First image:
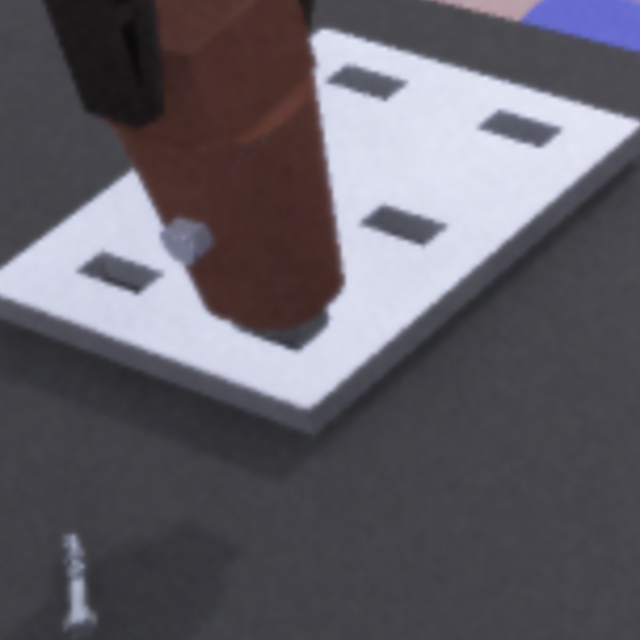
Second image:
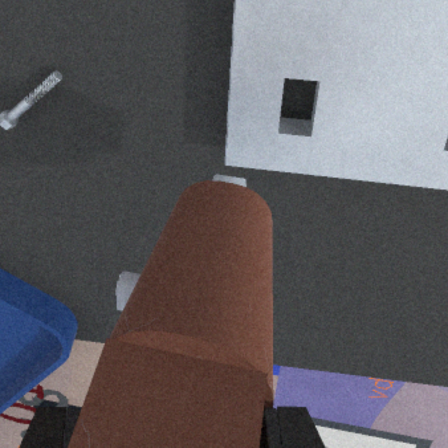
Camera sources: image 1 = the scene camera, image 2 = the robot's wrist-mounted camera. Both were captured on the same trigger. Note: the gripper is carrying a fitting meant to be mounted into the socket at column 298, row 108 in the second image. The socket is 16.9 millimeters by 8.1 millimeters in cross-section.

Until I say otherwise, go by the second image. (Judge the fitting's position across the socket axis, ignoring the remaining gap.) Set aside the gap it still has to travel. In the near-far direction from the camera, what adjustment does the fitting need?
Move it nearer the camera.

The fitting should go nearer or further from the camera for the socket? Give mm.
Nearer, 17 mm.

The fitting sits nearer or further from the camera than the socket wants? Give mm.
Further, 17 mm.

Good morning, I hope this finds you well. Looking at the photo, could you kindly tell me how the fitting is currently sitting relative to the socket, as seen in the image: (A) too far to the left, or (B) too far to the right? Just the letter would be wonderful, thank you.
A

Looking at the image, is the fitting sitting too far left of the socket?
Yes

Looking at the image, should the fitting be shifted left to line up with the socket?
No

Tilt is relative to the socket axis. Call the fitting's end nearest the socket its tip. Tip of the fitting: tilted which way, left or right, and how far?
4° to the right

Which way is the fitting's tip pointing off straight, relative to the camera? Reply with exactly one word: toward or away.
away

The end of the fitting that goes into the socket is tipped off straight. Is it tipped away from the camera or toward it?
away
